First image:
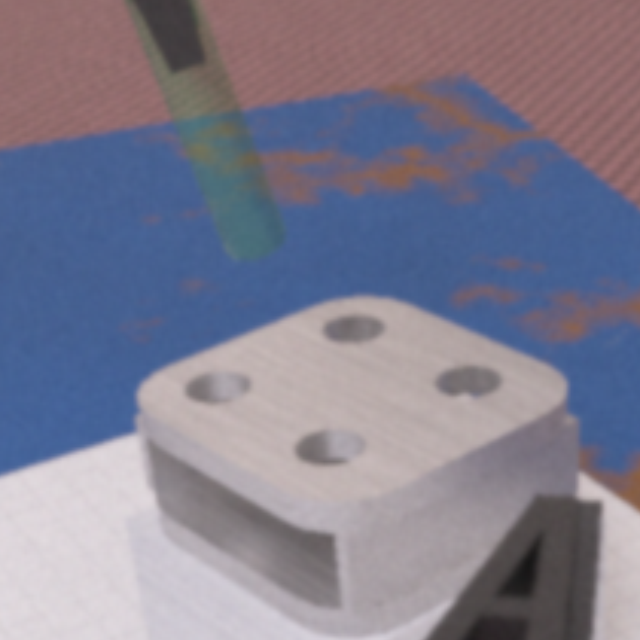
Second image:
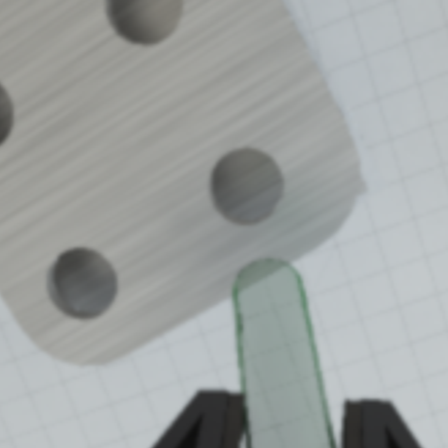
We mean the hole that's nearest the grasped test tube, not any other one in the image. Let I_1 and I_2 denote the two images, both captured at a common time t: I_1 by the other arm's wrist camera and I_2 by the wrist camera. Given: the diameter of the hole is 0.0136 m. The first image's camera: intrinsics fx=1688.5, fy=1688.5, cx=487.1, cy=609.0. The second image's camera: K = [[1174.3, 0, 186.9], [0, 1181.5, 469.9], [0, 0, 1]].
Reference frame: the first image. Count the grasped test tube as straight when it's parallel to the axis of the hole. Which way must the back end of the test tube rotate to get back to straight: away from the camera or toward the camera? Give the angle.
Away from the camera, 6.8°
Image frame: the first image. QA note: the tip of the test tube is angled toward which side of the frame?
Right
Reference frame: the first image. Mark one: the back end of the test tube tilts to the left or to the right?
left
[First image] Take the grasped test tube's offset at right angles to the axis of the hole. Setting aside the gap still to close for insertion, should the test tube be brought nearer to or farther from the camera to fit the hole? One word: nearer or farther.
farther
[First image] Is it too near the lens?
Yes
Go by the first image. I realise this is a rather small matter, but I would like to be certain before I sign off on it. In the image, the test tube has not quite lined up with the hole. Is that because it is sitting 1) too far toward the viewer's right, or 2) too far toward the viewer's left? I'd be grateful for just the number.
2
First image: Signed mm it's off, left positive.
8.7 mm
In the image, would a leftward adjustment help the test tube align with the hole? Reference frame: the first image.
No
